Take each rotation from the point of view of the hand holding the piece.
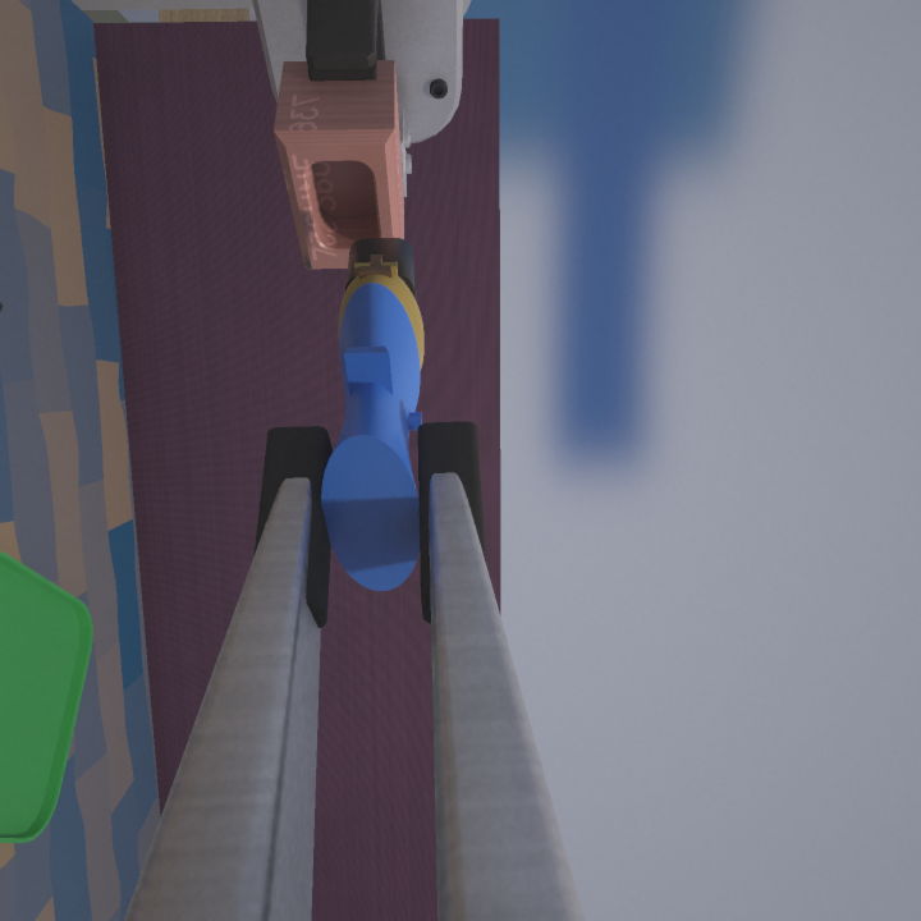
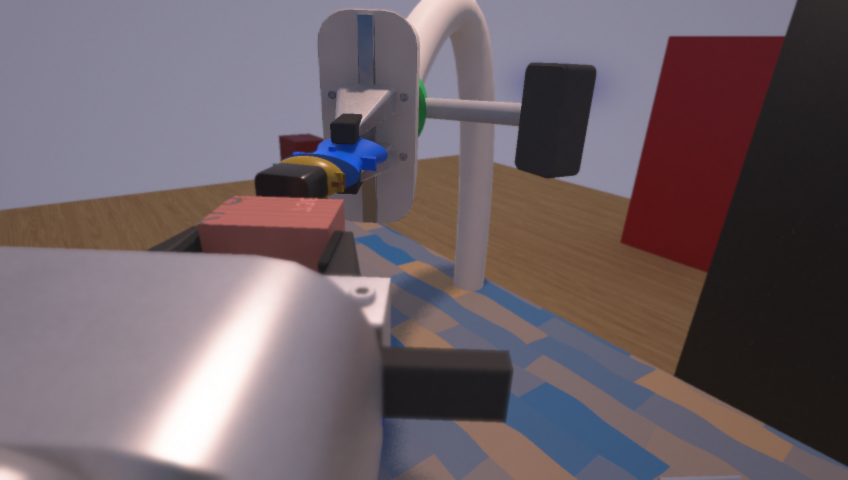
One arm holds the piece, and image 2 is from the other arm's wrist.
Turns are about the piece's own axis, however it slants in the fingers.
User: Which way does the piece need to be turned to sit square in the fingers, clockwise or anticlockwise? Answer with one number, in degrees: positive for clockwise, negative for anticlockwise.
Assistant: 0
